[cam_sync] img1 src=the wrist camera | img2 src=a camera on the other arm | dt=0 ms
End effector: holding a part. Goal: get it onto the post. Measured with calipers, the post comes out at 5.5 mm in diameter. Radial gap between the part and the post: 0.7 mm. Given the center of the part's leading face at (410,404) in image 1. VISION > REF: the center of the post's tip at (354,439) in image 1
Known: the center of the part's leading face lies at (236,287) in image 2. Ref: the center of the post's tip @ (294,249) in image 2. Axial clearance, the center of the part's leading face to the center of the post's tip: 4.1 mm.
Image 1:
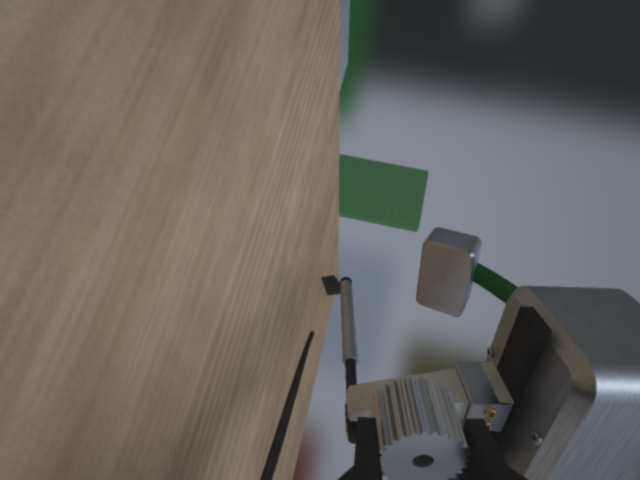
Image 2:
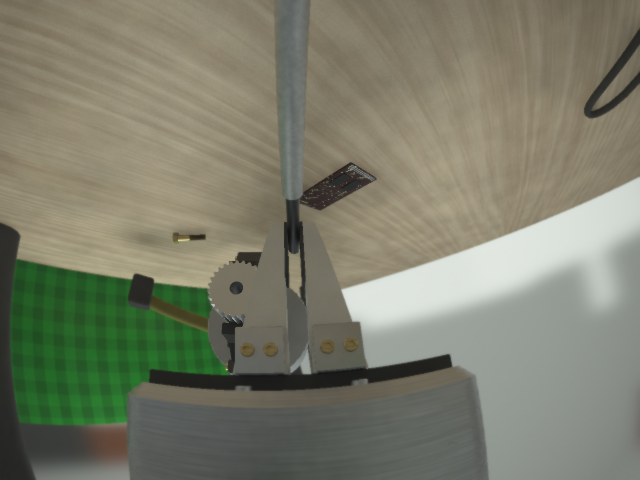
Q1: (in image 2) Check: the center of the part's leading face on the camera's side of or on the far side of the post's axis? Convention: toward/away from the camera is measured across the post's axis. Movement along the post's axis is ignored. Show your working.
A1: Image 2: leading end at (236,287), post at (294,249)
Image 1: leading end at (410,404), post at (354,439)
Let g be the gap along the axis, d the offset away from image 2's camera, and s the offset to the right in image 2
s ≈ -32.9 mm
In image 2 it looks 18.0 mm out along the axis: 0.49 g - 0.85 d - 0.22 s = 18.0
In image 1 it looks -11.2 mm out along the axis: 0.84 g - 0.2 d + 0.51 s = -11.2
Solving: g = 4.2 mm, d = -10.2 mm
So: Camera's side
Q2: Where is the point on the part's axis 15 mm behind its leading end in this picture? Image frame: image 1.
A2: (419,442)
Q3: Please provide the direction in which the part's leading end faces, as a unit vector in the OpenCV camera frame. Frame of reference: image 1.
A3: [0.01, -0.50, 0.87]
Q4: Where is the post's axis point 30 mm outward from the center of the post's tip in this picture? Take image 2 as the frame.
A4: (295,273)
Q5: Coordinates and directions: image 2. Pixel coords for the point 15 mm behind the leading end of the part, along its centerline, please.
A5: (242,297)
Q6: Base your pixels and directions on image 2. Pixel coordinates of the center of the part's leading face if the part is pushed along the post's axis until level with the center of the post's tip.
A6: (234,284)
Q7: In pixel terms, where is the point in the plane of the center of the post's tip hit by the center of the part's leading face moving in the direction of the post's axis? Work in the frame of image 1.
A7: (408,395)
